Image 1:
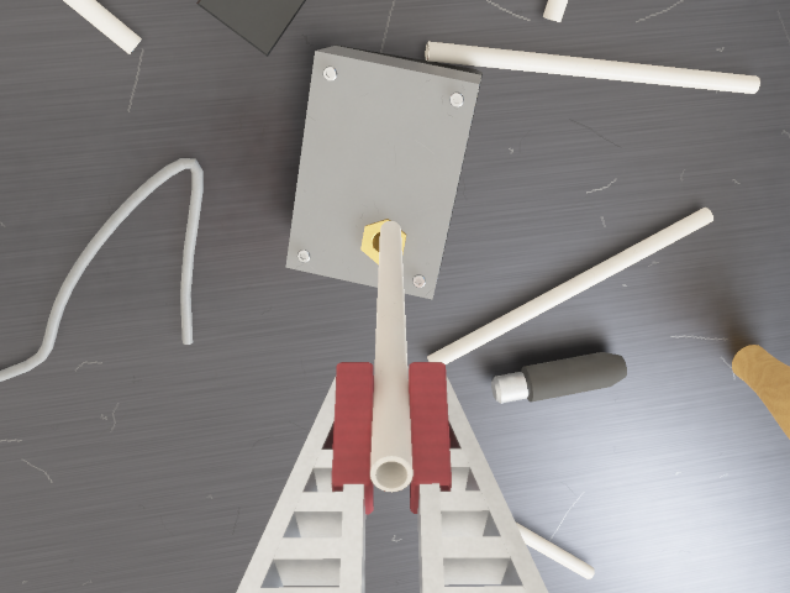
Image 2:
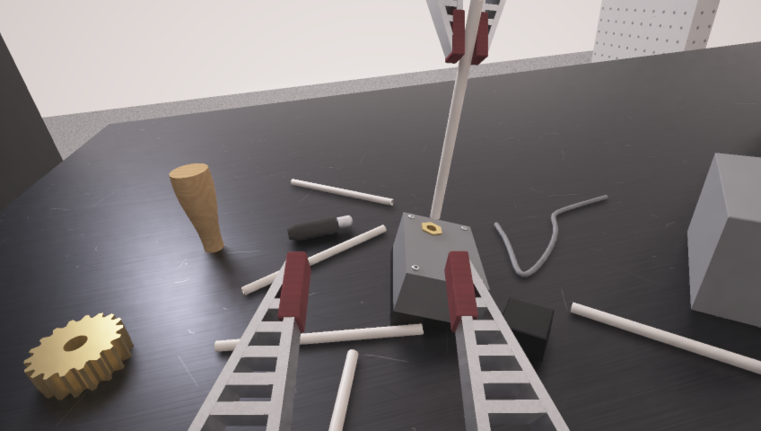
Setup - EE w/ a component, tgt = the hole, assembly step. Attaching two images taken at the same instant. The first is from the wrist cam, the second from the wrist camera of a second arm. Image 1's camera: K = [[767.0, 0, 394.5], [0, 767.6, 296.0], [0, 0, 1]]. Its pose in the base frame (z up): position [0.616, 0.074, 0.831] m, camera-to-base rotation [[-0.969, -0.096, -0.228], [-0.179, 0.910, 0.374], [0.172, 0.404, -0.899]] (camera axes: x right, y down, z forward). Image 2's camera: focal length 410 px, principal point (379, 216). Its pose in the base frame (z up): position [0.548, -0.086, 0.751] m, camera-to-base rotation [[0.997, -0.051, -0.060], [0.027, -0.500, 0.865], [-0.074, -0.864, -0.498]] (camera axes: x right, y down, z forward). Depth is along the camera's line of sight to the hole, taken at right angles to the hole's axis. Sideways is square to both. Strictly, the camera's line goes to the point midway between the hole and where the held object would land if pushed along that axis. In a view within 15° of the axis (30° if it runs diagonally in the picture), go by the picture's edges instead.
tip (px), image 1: (390, 230)
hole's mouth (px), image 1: (383, 242)
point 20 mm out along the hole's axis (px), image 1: (373, 262)
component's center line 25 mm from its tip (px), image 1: (390, 258)
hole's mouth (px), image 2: (431, 227)
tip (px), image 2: (434, 217)
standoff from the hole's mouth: 13 mm
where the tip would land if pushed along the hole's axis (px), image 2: (429, 233)
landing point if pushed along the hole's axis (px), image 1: (396, 219)
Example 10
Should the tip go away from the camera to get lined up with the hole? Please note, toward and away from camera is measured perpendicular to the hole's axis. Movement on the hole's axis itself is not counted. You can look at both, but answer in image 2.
yes
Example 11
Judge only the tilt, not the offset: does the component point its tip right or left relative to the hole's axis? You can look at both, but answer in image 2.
right
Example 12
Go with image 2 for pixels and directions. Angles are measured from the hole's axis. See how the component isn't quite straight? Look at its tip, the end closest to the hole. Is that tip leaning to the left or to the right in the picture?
Right
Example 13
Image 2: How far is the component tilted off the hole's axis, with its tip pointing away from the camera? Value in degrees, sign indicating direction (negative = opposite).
3
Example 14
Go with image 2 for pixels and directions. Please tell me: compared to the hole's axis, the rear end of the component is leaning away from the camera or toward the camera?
toward
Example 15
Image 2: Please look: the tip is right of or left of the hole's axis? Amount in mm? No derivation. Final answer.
0 mm
